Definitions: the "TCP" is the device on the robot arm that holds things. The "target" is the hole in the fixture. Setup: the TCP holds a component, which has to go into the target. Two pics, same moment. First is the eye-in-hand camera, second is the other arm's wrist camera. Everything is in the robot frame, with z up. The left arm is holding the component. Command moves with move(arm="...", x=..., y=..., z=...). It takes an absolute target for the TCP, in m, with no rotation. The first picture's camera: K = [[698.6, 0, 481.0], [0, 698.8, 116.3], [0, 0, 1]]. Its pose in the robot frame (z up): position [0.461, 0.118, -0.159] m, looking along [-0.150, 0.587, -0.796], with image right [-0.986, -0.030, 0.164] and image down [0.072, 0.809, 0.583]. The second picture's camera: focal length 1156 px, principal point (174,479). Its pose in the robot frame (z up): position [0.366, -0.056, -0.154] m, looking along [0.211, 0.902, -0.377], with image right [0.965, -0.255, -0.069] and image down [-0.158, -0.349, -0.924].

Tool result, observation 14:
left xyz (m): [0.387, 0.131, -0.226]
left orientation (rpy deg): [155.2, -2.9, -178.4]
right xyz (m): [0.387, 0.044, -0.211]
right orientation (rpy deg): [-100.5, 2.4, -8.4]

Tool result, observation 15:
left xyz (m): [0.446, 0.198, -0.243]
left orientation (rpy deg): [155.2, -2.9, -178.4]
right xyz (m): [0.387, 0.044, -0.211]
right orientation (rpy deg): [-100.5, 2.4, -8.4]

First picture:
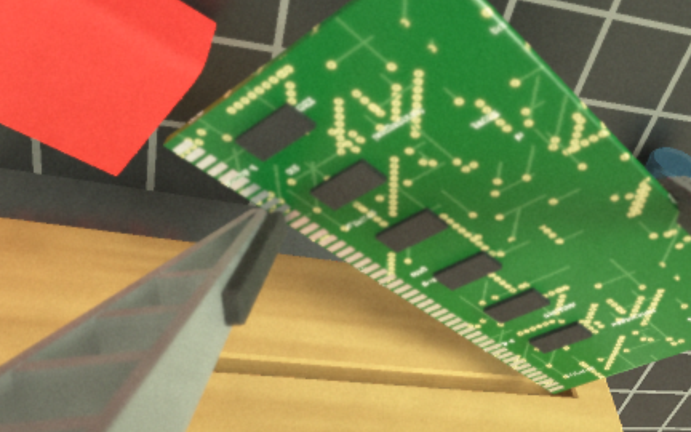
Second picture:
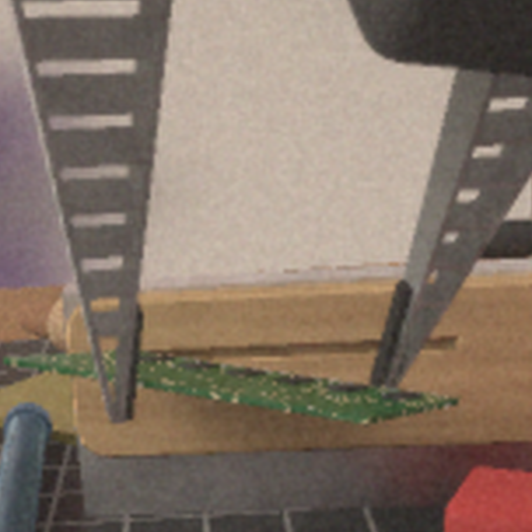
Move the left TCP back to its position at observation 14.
move(arm="left", x=0.387, y=0.131, z=-0.226)
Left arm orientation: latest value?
[155.2, -2.9, -178.4]
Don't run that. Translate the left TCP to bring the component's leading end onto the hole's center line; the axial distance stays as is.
move(arm="left", x=0.446, y=0.198, z=-0.245)
